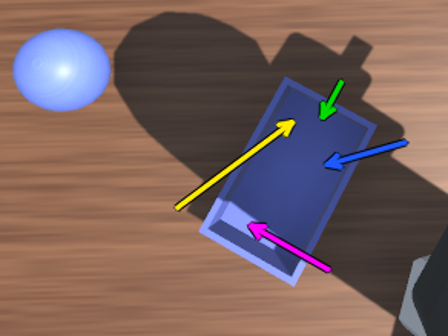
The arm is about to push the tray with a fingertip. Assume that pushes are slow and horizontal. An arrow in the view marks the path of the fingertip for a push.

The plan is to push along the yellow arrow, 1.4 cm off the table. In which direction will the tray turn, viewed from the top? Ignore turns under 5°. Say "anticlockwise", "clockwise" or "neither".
clockwise
